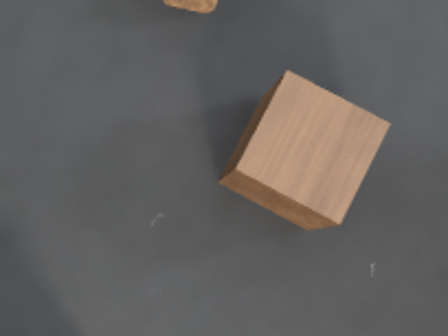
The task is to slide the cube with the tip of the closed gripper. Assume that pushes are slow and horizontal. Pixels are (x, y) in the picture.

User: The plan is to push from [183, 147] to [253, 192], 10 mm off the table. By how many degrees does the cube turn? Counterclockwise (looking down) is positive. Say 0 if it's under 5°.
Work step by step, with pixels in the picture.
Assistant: In the picture, it goes mostly right.
The center of mass is at [298, 154]. Projected to the push's height, it's at [291, 158].
The push's line passes below the center of mass.
Pushing right, below the center of mass, turns it counterclockwise.
Answer: 17
